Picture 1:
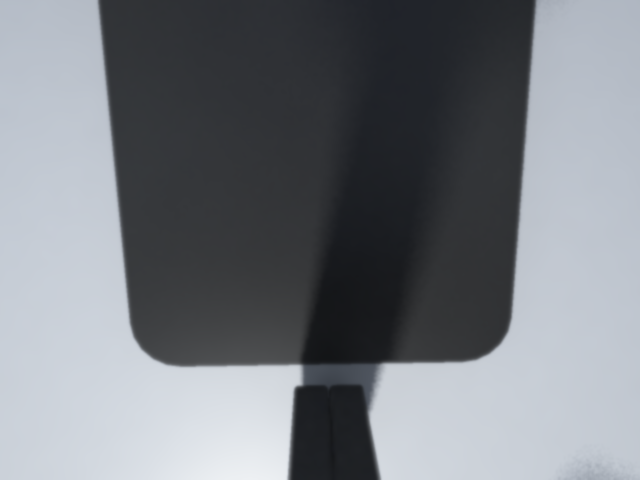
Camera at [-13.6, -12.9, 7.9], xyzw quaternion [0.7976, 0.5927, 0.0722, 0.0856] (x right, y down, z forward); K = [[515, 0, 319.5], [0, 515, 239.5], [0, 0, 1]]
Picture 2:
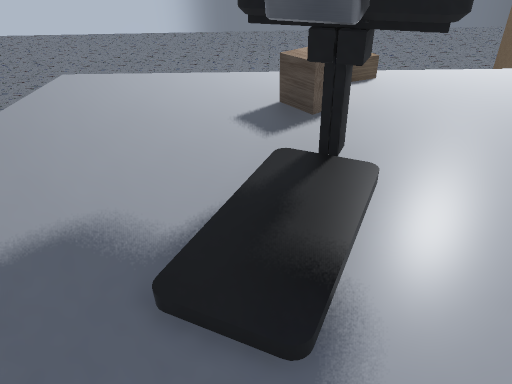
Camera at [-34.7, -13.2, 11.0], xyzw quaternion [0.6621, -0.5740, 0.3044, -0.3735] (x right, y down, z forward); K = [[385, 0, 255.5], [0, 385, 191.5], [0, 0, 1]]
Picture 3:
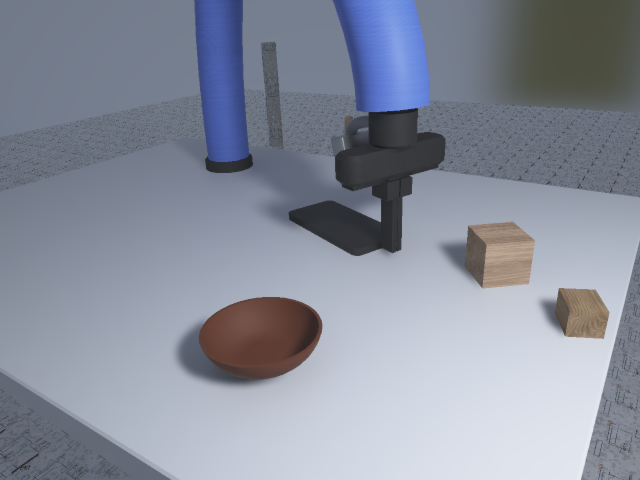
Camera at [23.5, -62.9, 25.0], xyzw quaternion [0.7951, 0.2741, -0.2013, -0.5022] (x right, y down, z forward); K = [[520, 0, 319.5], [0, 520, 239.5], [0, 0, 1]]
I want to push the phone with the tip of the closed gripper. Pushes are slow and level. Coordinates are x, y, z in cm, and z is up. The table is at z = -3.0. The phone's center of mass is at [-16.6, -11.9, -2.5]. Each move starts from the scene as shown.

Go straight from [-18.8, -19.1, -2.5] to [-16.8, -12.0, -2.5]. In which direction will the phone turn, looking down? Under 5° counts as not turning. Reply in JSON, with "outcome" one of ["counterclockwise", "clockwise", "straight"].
{"outcome": "straight"}

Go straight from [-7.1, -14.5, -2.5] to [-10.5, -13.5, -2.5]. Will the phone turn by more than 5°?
No
